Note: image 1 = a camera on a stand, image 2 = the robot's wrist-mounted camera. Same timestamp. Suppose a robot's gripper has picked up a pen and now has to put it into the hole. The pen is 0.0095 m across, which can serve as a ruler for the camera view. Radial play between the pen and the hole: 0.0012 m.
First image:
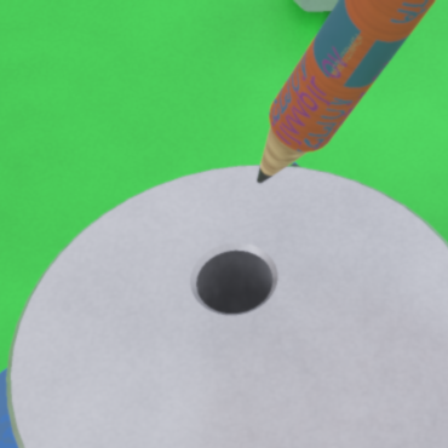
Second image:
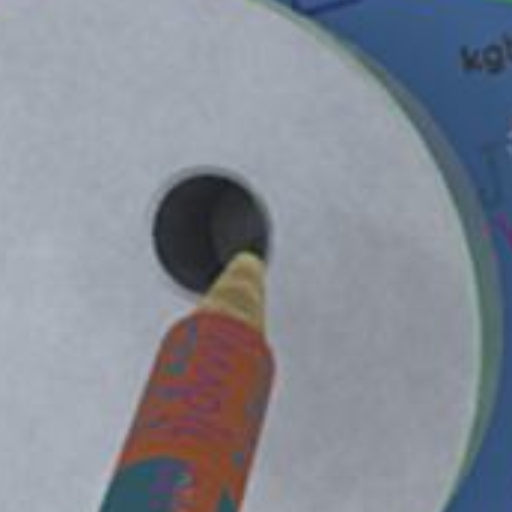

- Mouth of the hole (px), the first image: (234, 278)
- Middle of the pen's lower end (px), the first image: (259, 180)
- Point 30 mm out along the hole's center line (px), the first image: (211, 159)
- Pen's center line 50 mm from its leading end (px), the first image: (365, 29)
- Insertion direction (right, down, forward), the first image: [-0.01, 0.52, 0.85]
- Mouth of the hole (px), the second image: (207, 235)
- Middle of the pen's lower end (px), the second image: (256, 239)
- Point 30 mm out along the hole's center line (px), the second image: (119, 242)
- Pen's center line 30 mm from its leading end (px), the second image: (201, 415)
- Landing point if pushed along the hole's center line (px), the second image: (291, 236)
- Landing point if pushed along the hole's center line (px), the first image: (269, 242)
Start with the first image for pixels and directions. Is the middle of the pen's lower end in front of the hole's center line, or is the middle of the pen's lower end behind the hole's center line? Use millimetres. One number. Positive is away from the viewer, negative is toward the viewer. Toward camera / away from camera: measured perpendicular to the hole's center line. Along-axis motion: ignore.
6
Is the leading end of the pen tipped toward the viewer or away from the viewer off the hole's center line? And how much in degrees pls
Away, 17°
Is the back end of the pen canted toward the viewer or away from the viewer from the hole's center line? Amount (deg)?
Toward, 17°
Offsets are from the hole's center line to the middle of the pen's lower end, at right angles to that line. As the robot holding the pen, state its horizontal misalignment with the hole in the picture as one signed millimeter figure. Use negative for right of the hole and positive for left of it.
-6 mm
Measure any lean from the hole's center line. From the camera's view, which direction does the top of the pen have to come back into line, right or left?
Left
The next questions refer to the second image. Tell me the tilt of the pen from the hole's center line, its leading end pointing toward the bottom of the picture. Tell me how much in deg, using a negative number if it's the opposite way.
-25
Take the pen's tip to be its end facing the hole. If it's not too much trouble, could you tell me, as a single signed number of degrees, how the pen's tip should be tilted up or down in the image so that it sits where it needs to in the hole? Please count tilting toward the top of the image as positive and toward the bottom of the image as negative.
-25°
